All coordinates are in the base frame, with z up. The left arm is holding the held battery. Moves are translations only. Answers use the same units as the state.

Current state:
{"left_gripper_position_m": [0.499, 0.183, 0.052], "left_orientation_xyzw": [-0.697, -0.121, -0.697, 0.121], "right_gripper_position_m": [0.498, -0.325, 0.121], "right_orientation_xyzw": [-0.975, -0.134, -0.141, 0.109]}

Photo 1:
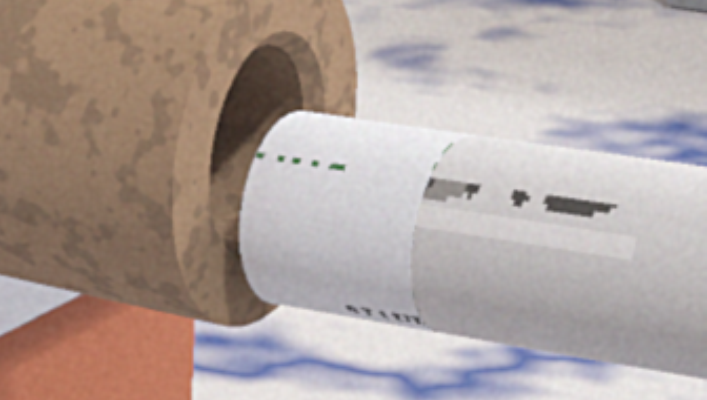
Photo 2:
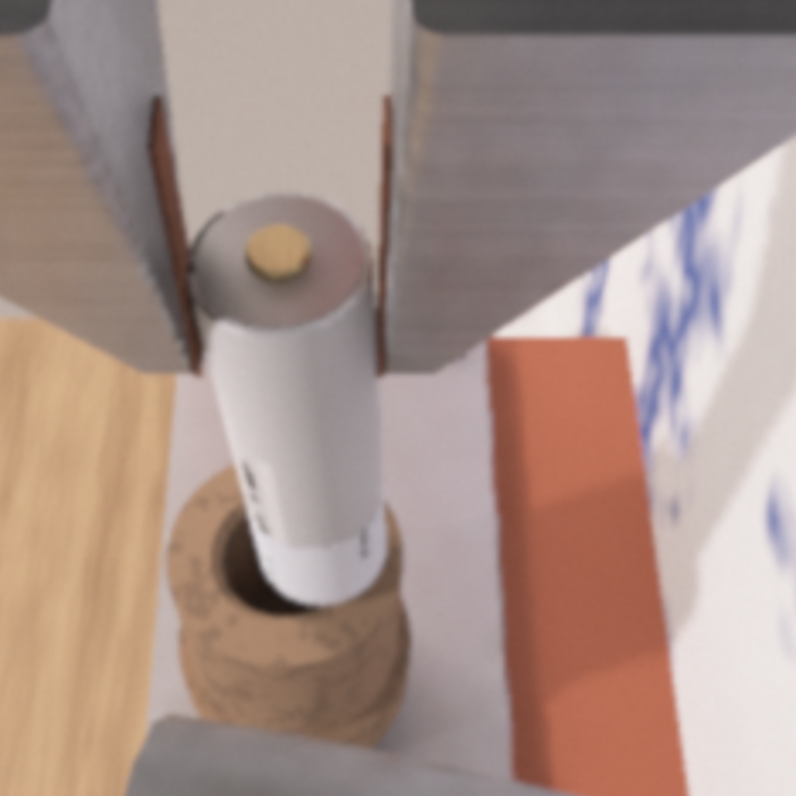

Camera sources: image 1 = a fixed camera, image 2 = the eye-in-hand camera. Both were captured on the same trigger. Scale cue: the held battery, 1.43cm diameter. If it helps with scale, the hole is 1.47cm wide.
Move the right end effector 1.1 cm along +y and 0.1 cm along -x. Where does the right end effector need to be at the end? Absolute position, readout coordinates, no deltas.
[0.497, -0.314, 0.121]
